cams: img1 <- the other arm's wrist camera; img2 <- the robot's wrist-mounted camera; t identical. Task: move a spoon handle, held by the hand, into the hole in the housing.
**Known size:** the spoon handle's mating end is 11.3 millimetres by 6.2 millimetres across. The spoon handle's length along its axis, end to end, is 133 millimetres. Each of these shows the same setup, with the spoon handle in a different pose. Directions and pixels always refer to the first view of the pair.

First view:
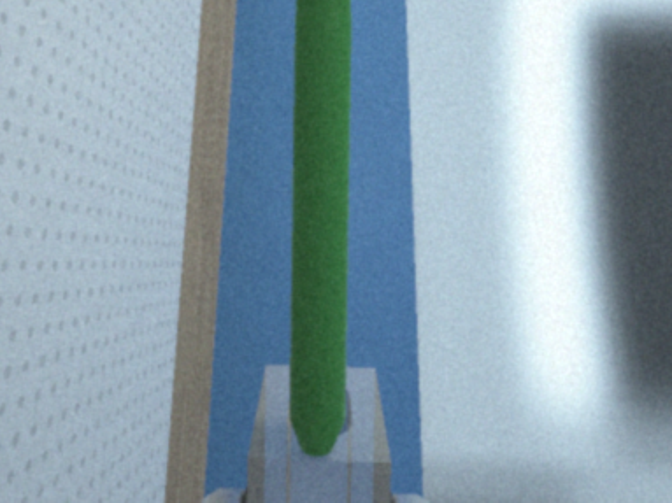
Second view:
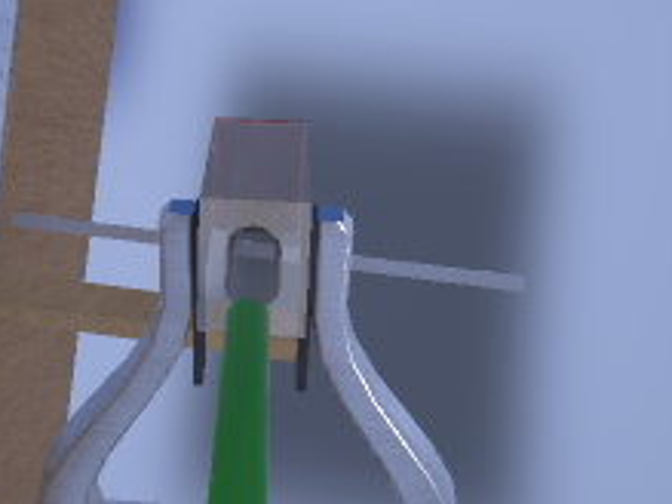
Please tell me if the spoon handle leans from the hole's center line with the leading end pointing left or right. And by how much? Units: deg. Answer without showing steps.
0.0°
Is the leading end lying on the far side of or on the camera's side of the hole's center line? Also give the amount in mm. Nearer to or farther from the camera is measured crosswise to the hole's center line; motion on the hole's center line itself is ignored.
Camera's side, 8 mm
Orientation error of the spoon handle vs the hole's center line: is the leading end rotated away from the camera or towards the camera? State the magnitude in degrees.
0.0°
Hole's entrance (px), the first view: (319, 407)

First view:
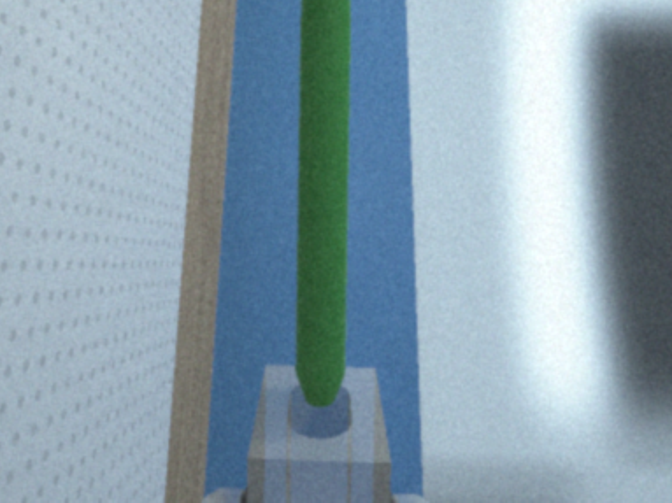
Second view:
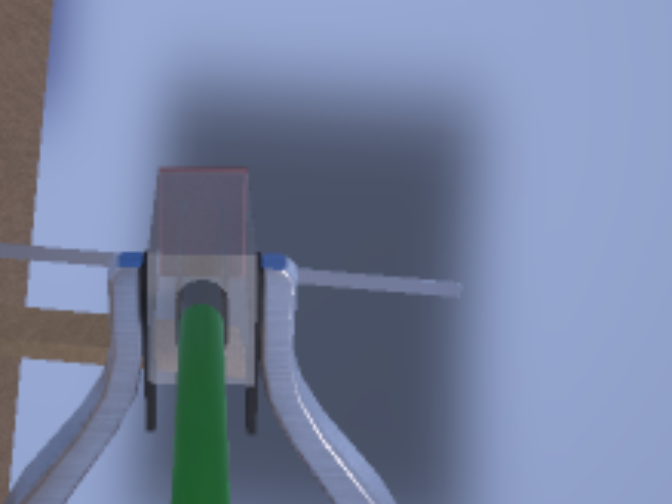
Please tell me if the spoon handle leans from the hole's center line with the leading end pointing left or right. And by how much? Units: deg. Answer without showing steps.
0.0°
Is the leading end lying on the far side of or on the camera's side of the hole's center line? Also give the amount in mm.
0 mm
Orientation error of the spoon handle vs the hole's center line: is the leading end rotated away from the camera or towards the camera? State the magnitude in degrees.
0.0°
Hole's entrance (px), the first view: (319, 407)

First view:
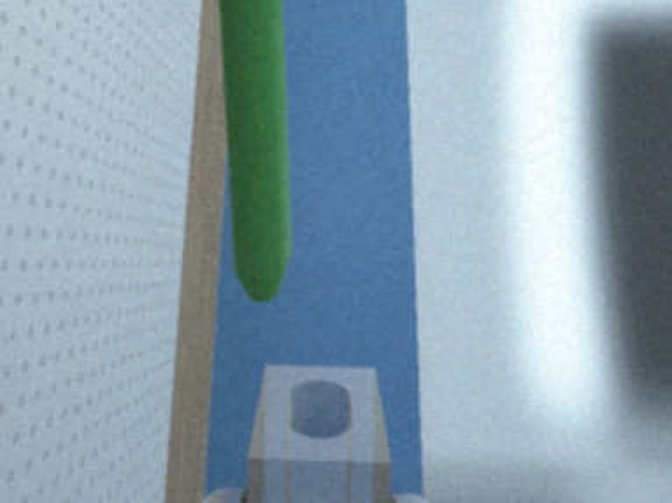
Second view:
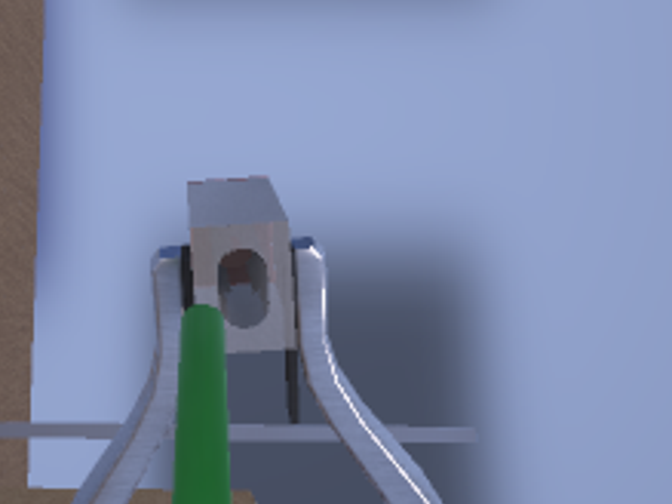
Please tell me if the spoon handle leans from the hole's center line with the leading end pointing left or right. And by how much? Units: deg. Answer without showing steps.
Right, 2.7°
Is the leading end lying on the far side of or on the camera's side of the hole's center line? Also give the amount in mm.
0 mm
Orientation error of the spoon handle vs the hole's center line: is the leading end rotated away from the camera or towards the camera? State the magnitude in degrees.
Away, 8.8°
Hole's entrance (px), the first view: (319, 407)

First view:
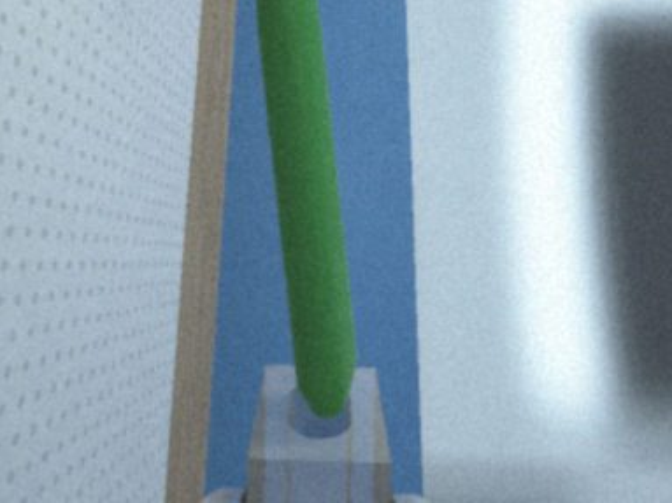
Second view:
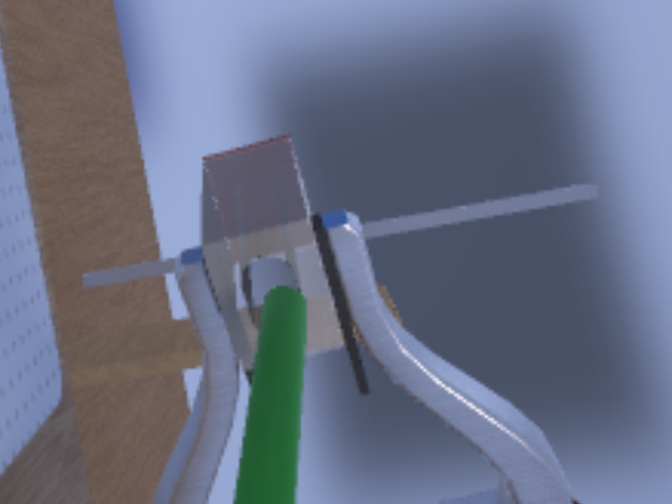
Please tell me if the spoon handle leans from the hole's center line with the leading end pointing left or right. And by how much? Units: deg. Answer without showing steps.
Right, 7.1°
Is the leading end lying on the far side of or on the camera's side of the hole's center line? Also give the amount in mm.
Camera's side, 1 mm
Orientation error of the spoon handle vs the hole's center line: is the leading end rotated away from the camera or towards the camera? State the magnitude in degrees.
Towards, 0.1°
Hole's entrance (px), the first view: (319, 407)

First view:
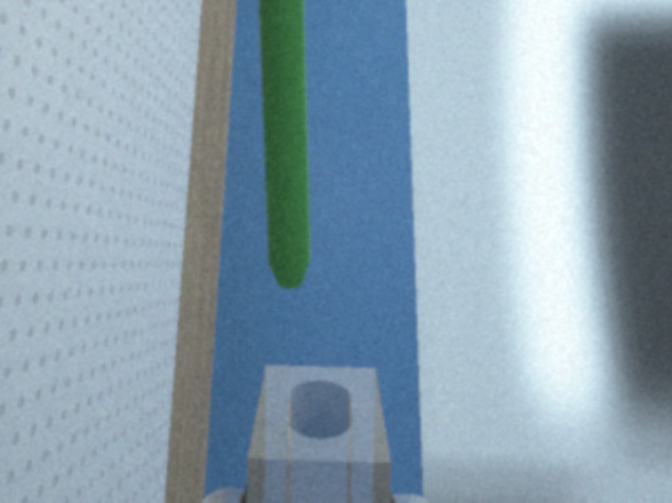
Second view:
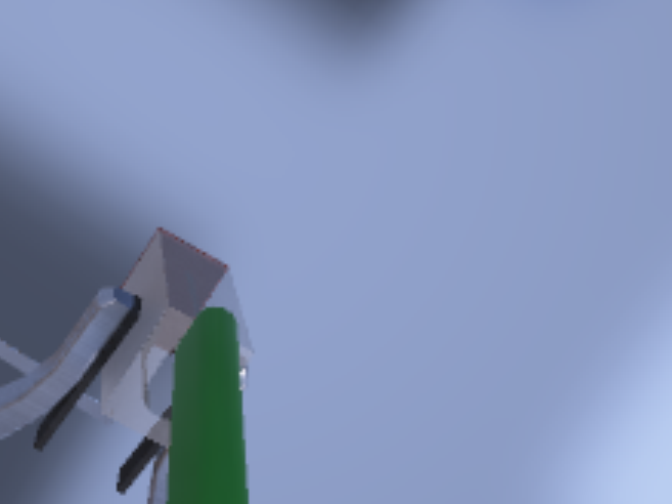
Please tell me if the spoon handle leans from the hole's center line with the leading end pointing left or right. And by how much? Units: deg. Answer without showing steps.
Right, 2.4°
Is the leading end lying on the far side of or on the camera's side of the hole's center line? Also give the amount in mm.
Far side, 14 mm
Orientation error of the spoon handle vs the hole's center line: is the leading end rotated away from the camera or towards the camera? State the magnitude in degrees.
Away, 5.5°
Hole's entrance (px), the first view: (319, 407)
